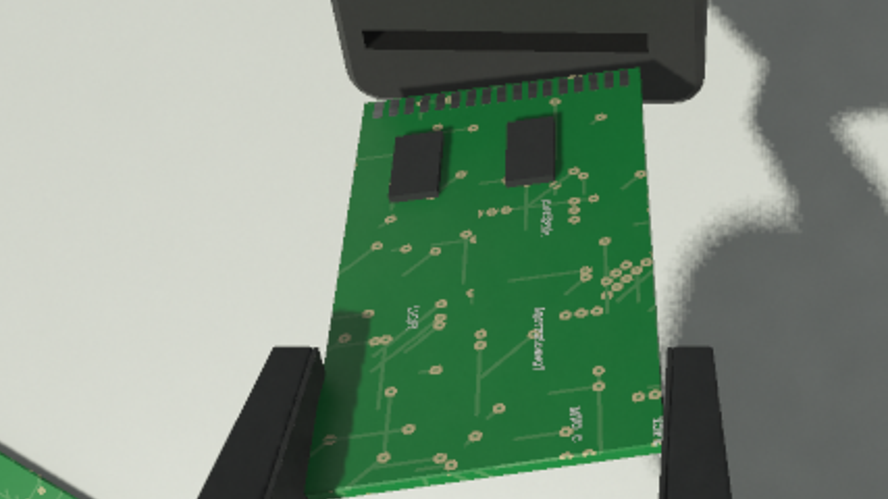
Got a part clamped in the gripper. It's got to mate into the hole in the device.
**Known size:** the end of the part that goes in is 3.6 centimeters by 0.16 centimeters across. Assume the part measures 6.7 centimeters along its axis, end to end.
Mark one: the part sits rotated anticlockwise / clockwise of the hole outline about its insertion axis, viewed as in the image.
anticlockwise
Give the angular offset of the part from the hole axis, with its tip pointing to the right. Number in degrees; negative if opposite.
-6
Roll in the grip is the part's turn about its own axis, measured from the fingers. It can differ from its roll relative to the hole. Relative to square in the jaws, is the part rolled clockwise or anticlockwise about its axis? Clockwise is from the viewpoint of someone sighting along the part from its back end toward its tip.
anticlockwise
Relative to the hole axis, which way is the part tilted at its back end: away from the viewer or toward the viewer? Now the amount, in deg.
1° away
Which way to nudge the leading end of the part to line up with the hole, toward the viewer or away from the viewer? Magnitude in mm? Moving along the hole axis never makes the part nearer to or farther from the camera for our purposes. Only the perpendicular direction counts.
3.6 mm toward
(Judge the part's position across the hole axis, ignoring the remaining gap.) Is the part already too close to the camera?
No
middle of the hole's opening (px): (506, 41)
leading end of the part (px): (503, 89)
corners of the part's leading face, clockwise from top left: (364, 102), (638, 66), (640, 76), (368, 112)
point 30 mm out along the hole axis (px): (476, 172)
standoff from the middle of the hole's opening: 5.7 mm
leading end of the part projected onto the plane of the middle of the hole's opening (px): (508, 66)
